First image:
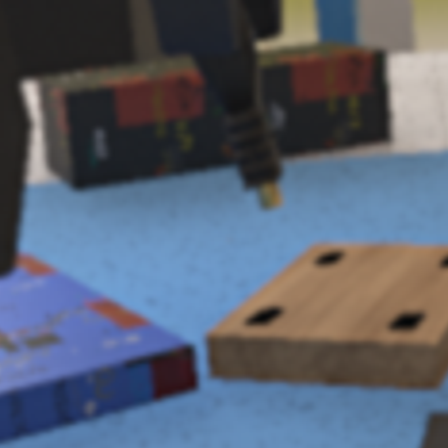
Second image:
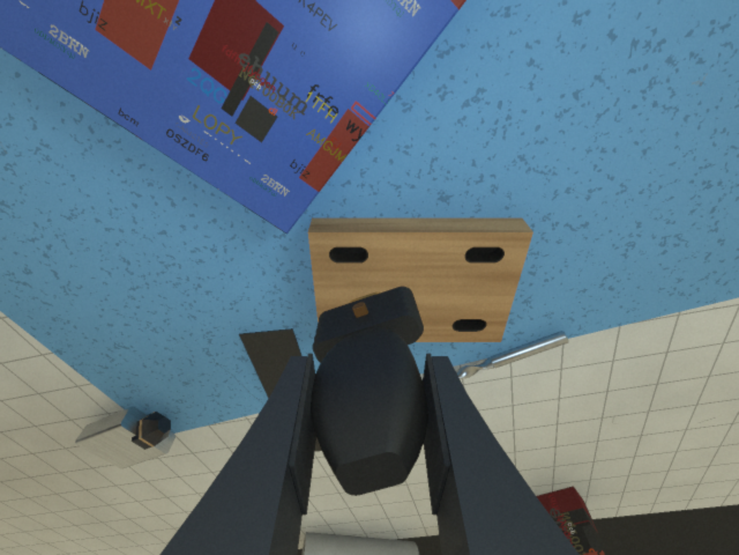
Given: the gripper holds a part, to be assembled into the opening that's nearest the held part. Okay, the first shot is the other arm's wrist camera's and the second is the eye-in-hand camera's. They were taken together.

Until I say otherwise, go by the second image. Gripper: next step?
Tilt the part's tail end 14° away from the viewer, pivoting on its leading end. Twist it 19° clockwise, as seen from its tail end. Shift the part 6.0 mm to the left and 1.2 mm toward the viewer. Then push it straight in.
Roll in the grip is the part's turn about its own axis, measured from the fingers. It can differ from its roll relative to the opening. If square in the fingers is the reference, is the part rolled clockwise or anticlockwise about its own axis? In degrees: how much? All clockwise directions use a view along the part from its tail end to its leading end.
anticlockwise, 19°
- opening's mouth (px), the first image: (264, 316)
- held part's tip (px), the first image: (272, 206)
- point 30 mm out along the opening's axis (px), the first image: (252, 174)
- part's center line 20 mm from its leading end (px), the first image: (244, 113)
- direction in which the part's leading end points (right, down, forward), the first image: [0.29, 0.95, 0.12]
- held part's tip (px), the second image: (366, 302)
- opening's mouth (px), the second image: (348, 255)
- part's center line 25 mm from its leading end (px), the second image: (368, 354)
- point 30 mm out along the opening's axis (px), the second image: (343, 317)
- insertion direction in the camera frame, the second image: [0.00, -0.58, 0.82]
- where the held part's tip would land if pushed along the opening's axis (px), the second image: (367, 259)
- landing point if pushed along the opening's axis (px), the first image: (281, 307)
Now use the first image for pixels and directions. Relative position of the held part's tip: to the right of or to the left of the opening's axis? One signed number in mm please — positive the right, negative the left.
3.7
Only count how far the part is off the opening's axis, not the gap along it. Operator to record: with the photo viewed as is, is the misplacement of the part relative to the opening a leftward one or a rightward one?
Rightward
